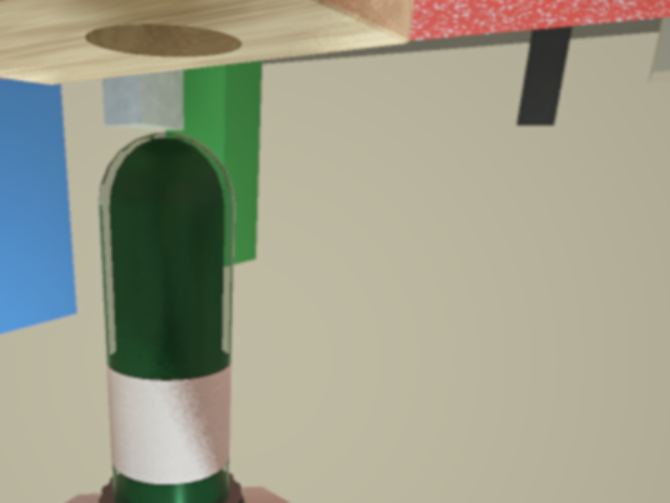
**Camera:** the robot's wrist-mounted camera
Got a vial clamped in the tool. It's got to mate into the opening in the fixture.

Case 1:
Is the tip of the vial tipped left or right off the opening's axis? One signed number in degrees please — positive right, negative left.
0
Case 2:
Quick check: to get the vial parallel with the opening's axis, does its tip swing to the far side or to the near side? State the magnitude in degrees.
0 degrees
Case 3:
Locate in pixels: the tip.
(166, 133)
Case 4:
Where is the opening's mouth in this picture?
(164, 42)
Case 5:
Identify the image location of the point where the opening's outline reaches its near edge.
(164, 24)
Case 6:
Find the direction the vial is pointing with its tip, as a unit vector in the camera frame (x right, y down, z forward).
[0.02, -0.95, -0.32]
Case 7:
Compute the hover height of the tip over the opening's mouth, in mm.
15 mm
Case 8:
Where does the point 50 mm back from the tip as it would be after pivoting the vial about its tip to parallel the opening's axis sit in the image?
(170, 391)
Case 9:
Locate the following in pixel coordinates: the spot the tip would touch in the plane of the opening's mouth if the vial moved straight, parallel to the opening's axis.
(164, 42)
